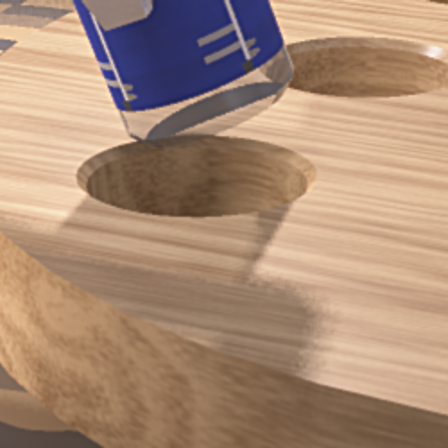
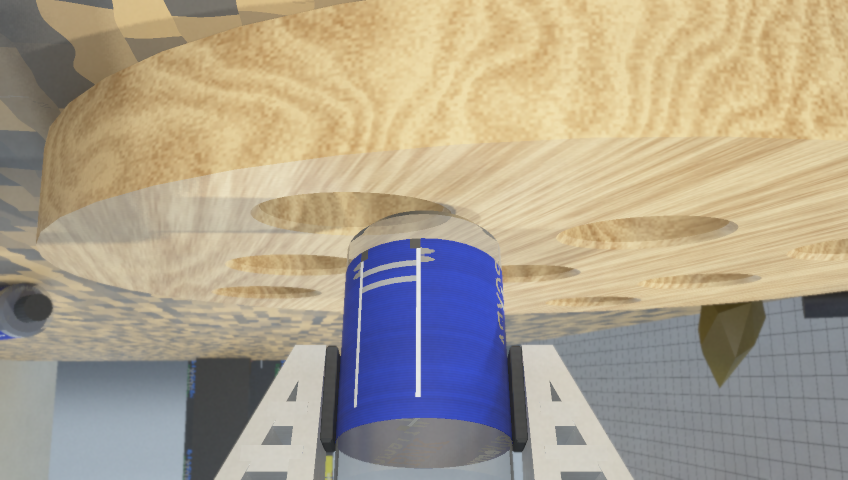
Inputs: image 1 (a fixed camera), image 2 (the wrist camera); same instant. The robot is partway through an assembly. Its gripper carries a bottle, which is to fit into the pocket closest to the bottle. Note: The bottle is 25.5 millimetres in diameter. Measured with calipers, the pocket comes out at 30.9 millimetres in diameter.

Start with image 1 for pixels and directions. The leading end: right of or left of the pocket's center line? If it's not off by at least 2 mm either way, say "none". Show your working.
Leading end at [215, 113], pocket at [197, 174]
Gap along the axis ≈ 4.9 mm
Pushed straight in, it lands at [215, 146]
Its miss has a component of 18.6 px right
Scale that way ≈ 7.08 px/mm
Offset = 18.6 / 7.08 = 2.6 mm
So: Right
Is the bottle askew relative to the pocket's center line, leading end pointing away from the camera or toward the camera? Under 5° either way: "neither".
neither
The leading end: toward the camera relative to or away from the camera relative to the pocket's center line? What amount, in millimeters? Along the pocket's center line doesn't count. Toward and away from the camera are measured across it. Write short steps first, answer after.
Image 1: leading end at [215, 113], pocket at [197, 174]
Image 2: leading end at [424, 245], pocket at [352, 216]
Let g be the gap along the axis, d the offset away from image 1's camera, and s the offset to the right in image 1
s ≈ 2.6 mm
In image 1 it looks 8.6 mm out along the axis: 0.94 g + 0.34 d = 8.6
In image 2 it looks 12.0 mm across the axis (right is positive): 0.97 d + 0.25 s = 12.0
Solving: g = 4.9 mm, d = 11.7 mm
So: Away, 11.7 mm
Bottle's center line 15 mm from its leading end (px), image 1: [177, 15]
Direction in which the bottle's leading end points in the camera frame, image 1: [0.34, 0.85, 0.40]
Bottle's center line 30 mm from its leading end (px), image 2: [424, 420]
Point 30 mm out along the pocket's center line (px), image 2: [350, 398]
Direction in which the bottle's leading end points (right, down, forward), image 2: [0.00, -0.86, 0.52]
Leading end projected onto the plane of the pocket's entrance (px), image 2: [423, 216]
